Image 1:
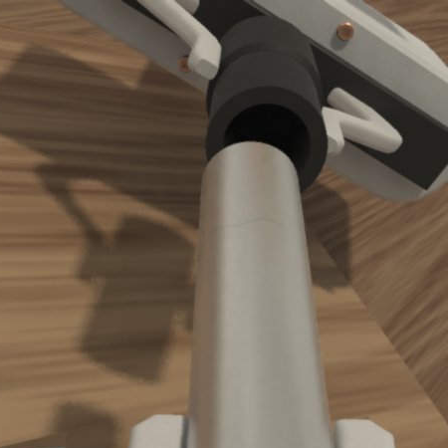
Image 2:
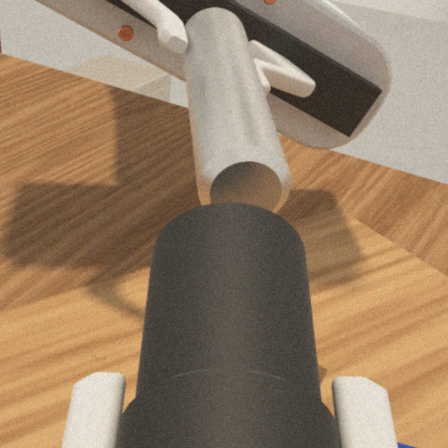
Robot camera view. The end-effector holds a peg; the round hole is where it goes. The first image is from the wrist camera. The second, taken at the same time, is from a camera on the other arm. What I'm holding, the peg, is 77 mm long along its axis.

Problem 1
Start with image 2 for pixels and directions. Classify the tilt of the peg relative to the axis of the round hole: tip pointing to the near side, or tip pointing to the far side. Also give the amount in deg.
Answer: Near side, 6°
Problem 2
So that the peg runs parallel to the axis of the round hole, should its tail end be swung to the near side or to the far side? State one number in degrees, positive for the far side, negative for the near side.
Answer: -6
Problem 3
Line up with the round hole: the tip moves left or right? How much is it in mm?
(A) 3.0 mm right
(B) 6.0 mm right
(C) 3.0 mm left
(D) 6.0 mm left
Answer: C
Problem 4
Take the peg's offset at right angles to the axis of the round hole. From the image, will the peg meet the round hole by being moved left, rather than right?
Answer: Yes
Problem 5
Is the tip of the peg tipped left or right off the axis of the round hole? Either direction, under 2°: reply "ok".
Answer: Right
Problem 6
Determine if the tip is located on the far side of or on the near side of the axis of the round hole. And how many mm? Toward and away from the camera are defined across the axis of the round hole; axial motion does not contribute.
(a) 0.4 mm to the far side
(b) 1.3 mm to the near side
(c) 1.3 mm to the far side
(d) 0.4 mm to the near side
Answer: c
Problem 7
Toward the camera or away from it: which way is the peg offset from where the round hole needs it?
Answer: Away
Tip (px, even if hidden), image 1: (249, 179)
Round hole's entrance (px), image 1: (266, 147)
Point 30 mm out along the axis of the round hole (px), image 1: (268, 208)
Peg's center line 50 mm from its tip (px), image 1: (256, 377)
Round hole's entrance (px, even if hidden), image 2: (228, 261)
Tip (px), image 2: (245, 193)
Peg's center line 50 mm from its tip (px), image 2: (221, 78)
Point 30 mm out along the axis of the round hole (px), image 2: (228, 151)
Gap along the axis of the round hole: 18.9 mm
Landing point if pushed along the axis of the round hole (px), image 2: (247, 267)
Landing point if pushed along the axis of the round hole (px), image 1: (250, 144)
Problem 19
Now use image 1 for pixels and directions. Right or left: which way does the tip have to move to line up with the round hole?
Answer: Right
